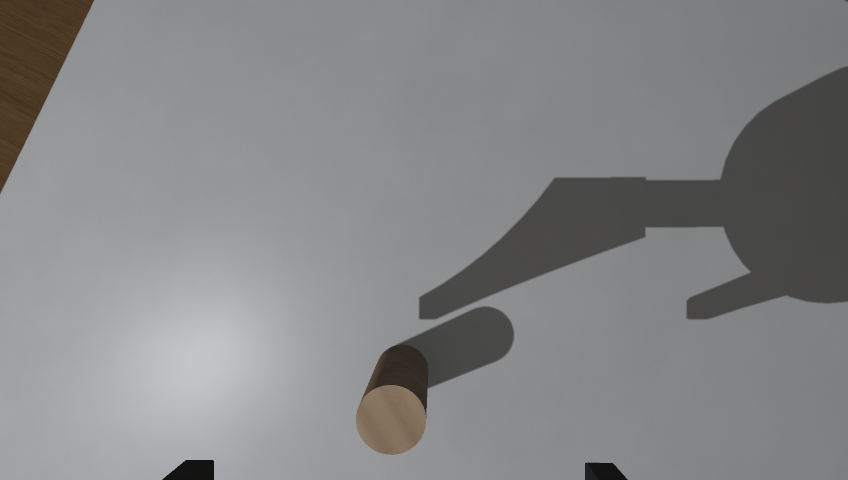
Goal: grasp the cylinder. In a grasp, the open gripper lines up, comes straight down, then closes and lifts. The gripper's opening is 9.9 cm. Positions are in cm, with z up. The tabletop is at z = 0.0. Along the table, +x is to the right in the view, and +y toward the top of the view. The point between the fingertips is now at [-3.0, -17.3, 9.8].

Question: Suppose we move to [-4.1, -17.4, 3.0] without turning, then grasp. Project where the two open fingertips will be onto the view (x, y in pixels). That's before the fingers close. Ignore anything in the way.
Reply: [259, 392] and [506, 393]

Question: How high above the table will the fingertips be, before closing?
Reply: 3.0 cm

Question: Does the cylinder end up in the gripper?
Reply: Yes

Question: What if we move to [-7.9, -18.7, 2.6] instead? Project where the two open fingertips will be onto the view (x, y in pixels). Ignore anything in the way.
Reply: [171, 420] and [411, 421]

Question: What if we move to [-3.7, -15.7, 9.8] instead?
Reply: [188, 412] and [559, 414]

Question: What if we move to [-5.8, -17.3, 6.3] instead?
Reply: [177, 422] and [470, 423]
